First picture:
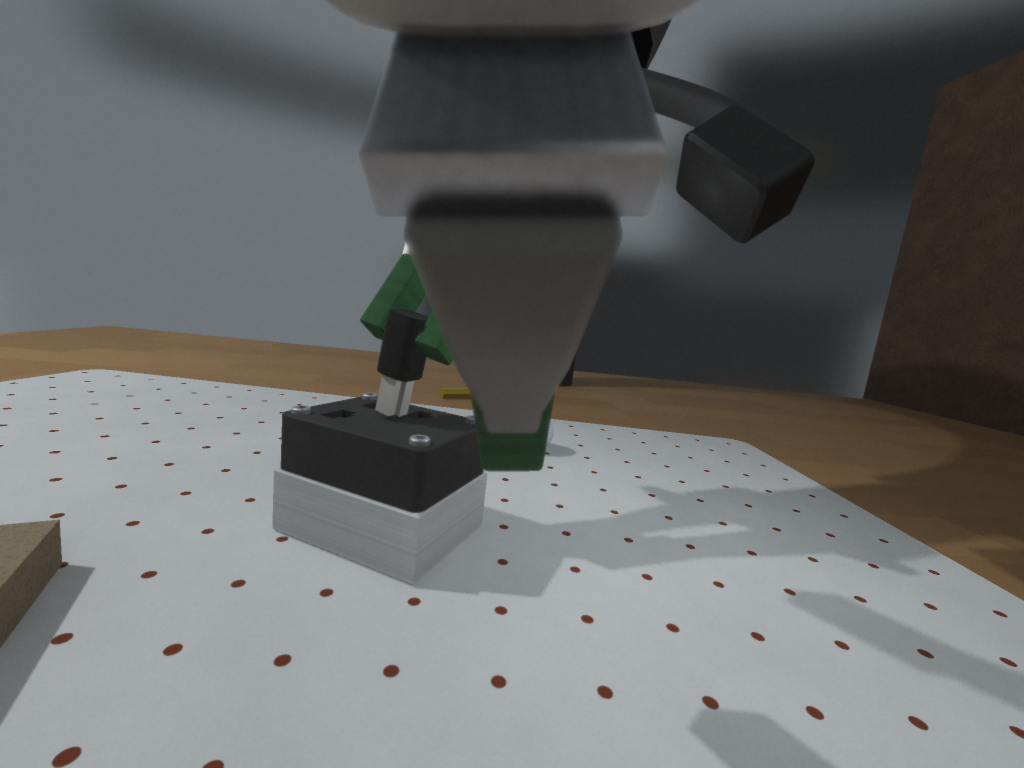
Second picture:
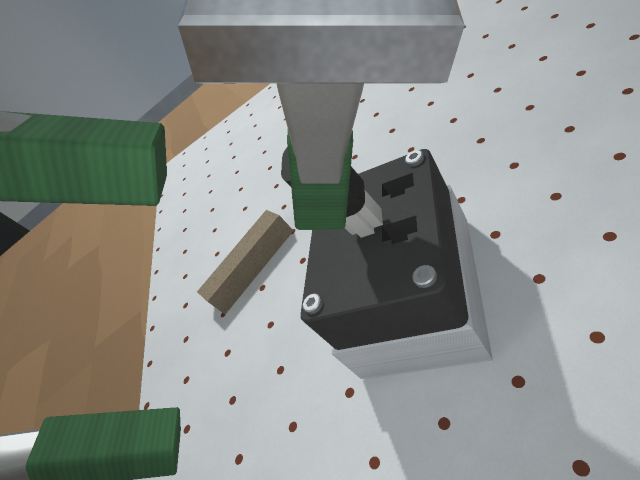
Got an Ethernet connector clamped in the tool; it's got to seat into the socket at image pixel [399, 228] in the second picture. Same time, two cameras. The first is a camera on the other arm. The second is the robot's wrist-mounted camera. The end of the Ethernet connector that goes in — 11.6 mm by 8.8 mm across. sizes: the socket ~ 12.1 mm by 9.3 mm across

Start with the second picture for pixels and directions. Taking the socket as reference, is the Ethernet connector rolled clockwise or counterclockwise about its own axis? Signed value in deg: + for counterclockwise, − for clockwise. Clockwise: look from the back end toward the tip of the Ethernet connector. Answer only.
0.0
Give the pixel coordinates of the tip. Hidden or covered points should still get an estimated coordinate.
(366, 222)
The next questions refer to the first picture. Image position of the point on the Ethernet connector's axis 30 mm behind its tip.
(407, 336)
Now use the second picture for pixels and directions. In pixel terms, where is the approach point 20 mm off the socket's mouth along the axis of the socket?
(372, 187)
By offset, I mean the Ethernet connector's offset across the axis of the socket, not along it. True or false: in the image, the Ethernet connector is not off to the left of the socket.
False
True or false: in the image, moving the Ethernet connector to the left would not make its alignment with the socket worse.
False
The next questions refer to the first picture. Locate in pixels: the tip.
(391, 410)
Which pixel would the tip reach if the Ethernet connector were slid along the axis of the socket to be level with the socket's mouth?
(391, 416)
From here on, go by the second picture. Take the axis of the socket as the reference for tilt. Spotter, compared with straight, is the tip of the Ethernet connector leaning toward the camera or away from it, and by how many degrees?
Away from the camera, 8.7°
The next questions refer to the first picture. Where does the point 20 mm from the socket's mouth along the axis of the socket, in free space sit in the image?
(422, 366)
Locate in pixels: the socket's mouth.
(418, 414)
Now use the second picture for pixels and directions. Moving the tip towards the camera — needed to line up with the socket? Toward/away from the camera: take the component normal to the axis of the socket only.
Yes
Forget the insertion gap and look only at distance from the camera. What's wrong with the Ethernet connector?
Too far from the camera.
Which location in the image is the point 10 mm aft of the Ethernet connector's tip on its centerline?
(352, 207)
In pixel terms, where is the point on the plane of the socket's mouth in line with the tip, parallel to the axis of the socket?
(370, 226)
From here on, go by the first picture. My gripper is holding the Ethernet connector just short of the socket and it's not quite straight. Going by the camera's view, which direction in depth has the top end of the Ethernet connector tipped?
Toward the camera
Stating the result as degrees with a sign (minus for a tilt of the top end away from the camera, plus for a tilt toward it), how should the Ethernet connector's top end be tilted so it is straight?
-6.8°
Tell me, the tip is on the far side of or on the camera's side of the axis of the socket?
Camera's side
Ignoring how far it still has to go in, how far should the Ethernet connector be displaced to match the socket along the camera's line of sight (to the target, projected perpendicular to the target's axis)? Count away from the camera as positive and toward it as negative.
+5.6 mm
